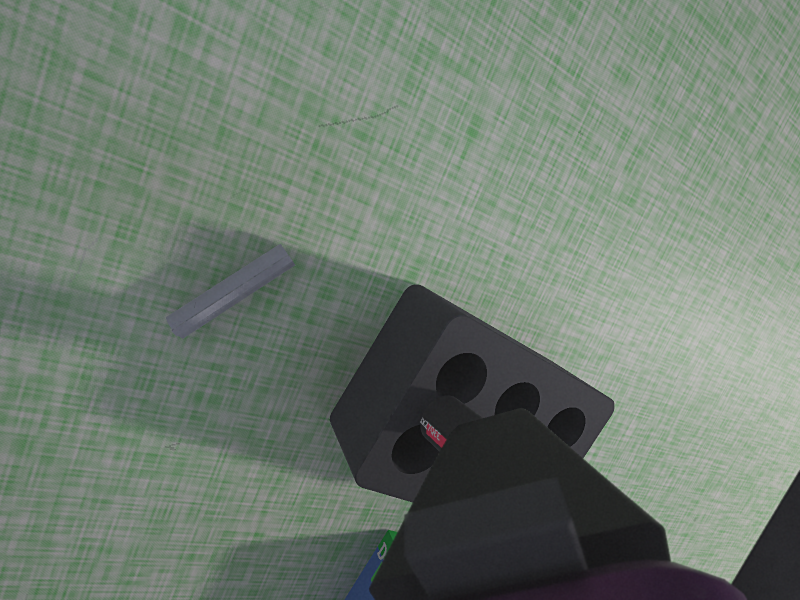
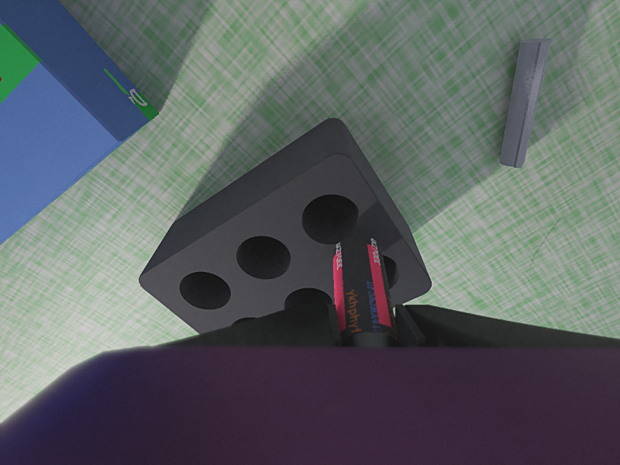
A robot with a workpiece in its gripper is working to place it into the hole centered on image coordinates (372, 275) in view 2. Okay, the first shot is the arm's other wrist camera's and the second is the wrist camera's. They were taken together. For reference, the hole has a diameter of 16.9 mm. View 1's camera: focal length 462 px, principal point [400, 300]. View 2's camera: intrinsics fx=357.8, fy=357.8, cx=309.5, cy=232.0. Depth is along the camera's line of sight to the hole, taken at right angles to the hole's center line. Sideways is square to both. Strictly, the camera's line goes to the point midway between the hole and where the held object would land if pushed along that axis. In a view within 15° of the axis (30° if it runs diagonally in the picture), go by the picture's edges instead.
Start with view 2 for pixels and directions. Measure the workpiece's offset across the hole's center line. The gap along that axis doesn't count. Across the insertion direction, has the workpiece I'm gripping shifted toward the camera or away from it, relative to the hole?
It has shifted toward the camera.

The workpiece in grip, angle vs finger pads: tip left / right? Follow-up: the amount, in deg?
0°

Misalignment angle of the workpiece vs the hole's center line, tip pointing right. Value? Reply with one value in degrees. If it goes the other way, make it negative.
2

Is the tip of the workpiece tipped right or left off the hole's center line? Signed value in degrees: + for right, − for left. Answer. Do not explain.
2

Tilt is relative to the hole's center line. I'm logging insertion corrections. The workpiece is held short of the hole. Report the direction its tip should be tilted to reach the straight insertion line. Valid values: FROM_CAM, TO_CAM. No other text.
FROM_CAM

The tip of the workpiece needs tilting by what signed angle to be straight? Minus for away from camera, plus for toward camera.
-7°

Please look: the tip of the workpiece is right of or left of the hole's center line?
Left

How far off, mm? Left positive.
3.4 mm

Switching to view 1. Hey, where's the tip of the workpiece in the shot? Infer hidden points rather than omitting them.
[441, 418]

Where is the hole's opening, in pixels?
[461, 379]

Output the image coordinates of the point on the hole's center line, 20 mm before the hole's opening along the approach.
[499, 414]

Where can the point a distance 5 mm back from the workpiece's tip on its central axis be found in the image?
[450, 426]

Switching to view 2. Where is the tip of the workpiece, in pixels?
[357, 252]

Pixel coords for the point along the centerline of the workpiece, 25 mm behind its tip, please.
[365, 324]

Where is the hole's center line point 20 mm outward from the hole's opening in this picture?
[382, 323]

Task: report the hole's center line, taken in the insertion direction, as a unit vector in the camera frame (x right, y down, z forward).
[0.01, -0.55, 0.83]

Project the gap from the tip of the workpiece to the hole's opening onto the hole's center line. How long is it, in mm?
2.6 mm

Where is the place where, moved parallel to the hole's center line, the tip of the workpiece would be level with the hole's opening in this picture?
[356, 247]

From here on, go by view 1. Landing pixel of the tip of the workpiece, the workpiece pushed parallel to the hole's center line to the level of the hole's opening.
[437, 413]
